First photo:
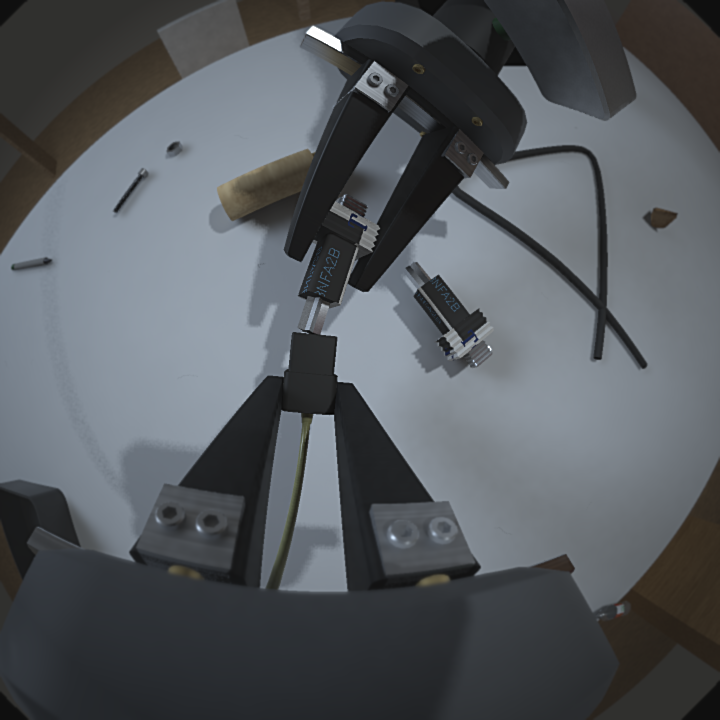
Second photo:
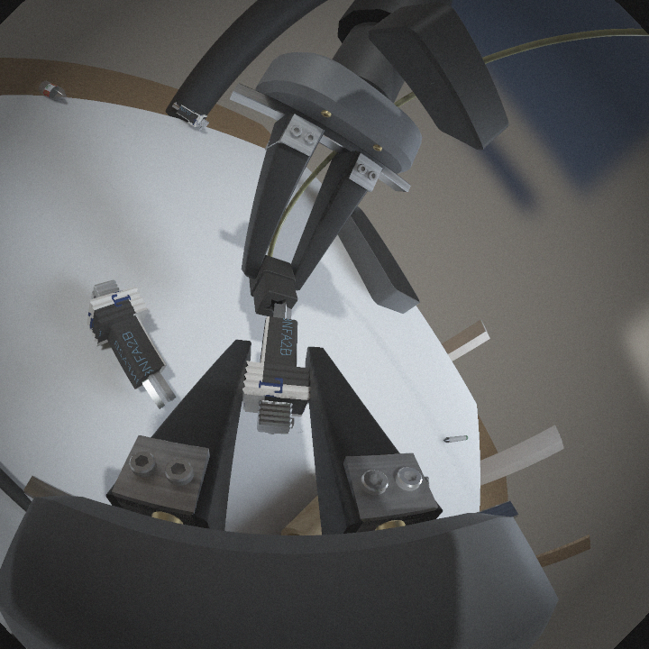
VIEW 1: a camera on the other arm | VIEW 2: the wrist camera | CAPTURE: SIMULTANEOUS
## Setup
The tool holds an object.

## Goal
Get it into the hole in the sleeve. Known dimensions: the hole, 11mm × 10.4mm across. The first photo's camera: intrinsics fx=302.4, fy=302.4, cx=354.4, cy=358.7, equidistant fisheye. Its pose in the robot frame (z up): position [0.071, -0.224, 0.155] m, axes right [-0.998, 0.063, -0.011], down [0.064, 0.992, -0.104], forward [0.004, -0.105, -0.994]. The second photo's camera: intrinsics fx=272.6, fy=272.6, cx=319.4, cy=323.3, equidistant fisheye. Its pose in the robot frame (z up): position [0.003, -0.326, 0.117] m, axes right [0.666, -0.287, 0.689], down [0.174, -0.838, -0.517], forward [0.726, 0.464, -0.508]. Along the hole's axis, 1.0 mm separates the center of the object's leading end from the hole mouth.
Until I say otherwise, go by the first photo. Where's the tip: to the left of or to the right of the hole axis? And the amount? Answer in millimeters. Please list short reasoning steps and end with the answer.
Tip at [308, 332], hole at [314, 335]
Gap along the axis ≈ 1.0 mm
Pushed straight in, it lands at [308, 334]
Its miss has a component of 6.3 px to the left
Scale that way ≈ 2.47 px/mm
Offset = 6.3 / 2.47 = 2.6 mm
So: Left, 2.6 mm

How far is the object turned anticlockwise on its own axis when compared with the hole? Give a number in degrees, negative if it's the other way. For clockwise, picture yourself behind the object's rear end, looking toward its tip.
20

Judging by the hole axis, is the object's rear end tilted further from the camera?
Yes

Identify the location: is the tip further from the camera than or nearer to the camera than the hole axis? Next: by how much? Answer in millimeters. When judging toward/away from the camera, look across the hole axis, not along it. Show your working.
The first photo: tip at [308, 332], hole at [314, 335]
The second photo: tip at [282, 308], hole at [276, 306]
Let g be the gap along the axis, d the offset away from the first photo's camera, and s the offset to the right in the first photo
s ≈ -2.6 mm
In the first photo it looks 1.1 mm out along the axis: 1.0 g - 0.06 d = 1.1
In the second photo it looks 1.3 mm out along the axis: 0.71 g + 0.58 d - 0.4 s = 1.3
Solving: g = 1.0 mm, d = -0.8 mm
So: Nearer, 0.8 mm

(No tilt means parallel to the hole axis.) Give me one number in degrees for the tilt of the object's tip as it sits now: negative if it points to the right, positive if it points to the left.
+11°

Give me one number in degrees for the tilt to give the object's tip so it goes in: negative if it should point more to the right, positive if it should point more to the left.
-11°
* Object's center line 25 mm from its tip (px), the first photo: [326, 276]
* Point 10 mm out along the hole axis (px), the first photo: [317, 311]
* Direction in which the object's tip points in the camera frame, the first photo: [-0.27, 0.95, -0.12]
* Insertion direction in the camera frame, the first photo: [-0.10, 1.00, 0.00]
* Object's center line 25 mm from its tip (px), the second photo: [278, 346]
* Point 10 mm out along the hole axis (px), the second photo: [279, 320]
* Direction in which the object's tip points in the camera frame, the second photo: [-0.03, -0.74, 0.67]
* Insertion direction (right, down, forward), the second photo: [-0.25, -0.74, 0.62]
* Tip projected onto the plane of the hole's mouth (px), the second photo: [281, 306]

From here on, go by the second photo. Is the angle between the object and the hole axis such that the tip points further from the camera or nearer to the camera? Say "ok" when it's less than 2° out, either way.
Further
